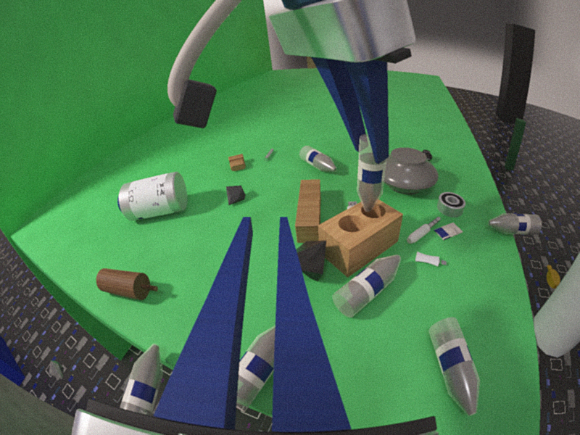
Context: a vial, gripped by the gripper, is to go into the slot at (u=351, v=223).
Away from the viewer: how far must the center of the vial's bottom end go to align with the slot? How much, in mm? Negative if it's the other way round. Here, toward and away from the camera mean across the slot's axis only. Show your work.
Tip at [367, 210], slot at [351, 223]
Gap along the axis ≈ 0.2 mm
Pushed straight in, it lands at [367, 210]
Its miss has a component of 13.9 px away from the viewer
Scale that way ≈ 0.57 px/mm
Offset = 13.9 / 0.57 = 24.4 mm
Answer: -24.4
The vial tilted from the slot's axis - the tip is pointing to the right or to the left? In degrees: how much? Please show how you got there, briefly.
Tip at [367, 210]
50 mm back along its center line: [371, 171]
If it were straight, that would be at [370, 171]
The difference has a component of 1.1 px to the right
At about 0.97 px/mm, that's 1.1 / 0.97 = 1.1 mm
Its rear end leans asin(1.1 / 50) = 1° that way, so its tip points to the left
Answer: left, 1 deg
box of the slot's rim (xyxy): [338, 215, 364, 232]
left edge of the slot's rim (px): [338, 222]
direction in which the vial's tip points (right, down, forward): [0.08, 0.78, 0.62]
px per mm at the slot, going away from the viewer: 0.6
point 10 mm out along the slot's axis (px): [351, 215]
